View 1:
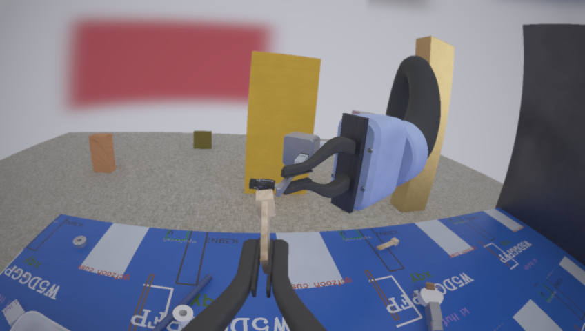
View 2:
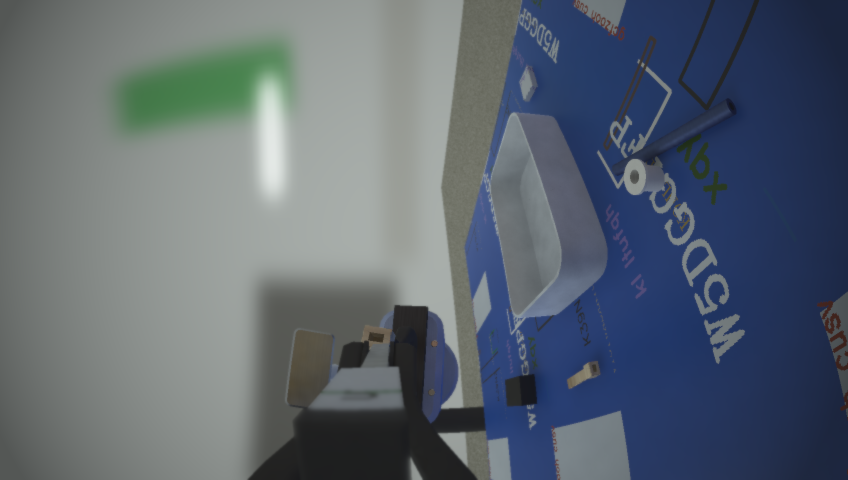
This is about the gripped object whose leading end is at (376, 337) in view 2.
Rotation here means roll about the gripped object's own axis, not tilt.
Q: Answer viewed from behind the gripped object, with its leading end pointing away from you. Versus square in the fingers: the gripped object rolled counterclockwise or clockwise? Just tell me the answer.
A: counterclockwise

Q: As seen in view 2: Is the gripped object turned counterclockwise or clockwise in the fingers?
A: clockwise

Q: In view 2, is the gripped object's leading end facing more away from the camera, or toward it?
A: toward

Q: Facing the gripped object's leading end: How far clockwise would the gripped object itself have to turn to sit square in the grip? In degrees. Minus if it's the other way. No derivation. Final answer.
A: -5

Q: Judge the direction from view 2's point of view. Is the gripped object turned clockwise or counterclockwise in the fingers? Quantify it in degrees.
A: clockwise, 5°
